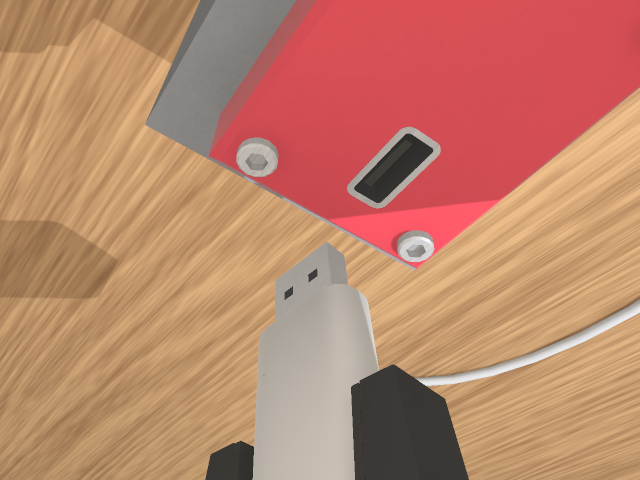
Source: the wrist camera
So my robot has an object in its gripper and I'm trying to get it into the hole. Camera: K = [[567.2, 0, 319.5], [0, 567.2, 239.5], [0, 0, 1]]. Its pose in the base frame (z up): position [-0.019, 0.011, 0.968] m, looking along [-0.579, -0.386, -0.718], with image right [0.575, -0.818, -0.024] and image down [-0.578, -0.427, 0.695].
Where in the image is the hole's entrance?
(392, 169)
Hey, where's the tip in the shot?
(309, 267)
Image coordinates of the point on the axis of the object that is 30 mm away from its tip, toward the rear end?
(317, 426)
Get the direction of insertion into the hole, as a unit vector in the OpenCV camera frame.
[0.02, -0.70, 0.72]
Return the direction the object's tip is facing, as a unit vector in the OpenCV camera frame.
[-0.05, -0.62, 0.78]
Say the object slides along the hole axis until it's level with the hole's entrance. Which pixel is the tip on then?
(310, 254)
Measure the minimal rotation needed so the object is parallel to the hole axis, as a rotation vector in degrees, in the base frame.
[0, -7, 0]
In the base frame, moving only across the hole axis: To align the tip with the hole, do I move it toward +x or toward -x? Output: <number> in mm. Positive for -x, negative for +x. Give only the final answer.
-22.0
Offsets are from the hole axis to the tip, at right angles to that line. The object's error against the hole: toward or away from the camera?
Away
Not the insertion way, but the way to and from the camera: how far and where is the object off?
17.5 mm too far from the camera
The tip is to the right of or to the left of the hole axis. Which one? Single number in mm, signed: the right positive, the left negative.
-13.3
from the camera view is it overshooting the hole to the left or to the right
to the left
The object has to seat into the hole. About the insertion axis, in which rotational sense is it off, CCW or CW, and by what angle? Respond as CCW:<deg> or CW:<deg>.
CW:12
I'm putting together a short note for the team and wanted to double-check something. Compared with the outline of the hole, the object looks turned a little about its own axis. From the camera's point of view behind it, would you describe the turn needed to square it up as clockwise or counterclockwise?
Counterclockwise
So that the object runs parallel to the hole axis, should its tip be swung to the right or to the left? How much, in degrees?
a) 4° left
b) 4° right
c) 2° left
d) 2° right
b
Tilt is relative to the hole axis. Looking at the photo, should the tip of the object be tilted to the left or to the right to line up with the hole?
To the right.
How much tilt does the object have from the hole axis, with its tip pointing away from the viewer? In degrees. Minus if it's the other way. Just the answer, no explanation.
5
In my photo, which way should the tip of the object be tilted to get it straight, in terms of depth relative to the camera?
Toward the camera
